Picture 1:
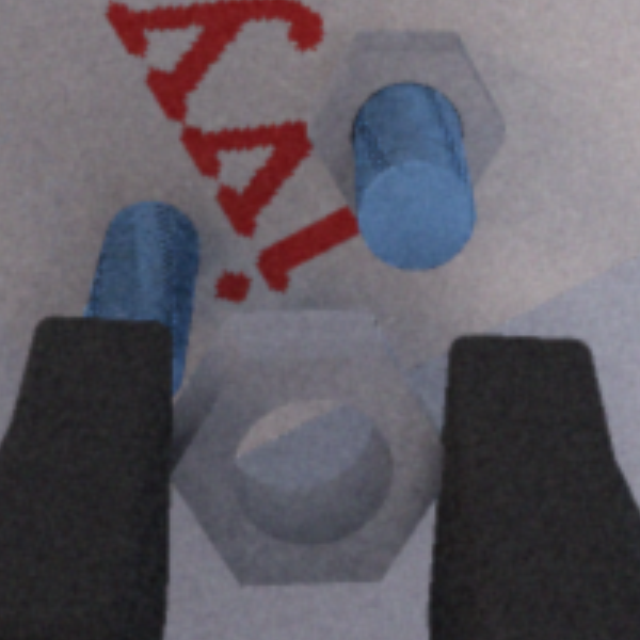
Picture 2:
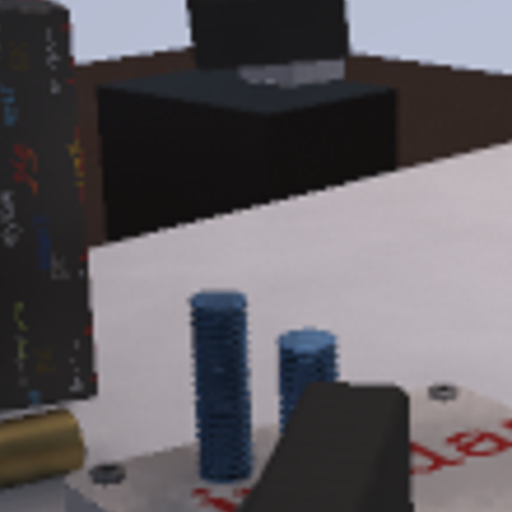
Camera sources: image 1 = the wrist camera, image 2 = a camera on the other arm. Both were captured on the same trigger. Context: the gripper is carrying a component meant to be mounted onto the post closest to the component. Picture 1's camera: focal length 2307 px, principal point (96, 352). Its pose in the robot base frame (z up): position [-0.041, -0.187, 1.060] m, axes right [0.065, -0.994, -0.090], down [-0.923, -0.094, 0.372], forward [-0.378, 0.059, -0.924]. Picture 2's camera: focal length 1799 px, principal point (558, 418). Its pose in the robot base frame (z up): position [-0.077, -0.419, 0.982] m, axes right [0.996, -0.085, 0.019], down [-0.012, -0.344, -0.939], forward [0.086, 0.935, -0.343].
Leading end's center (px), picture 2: (292, 70)
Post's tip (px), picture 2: (307, 337)
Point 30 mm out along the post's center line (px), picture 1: (437, 392)
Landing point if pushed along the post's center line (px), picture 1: (301, 225)
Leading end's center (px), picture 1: (296, 419)
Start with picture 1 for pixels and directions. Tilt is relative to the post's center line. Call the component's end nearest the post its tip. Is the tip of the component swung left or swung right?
It's swung left.
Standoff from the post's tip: 33 mm
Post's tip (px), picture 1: (416, 218)
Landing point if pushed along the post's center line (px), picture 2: (300, 320)
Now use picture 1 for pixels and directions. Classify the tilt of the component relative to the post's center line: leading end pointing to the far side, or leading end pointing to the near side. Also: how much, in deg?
Near side, 1°
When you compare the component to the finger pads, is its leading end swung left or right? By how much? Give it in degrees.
Left, 7°
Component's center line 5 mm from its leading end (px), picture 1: (308, 458)
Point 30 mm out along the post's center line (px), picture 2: (299, 101)
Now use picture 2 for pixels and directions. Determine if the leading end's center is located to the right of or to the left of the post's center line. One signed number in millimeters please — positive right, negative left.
-1
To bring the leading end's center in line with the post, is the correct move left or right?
Right
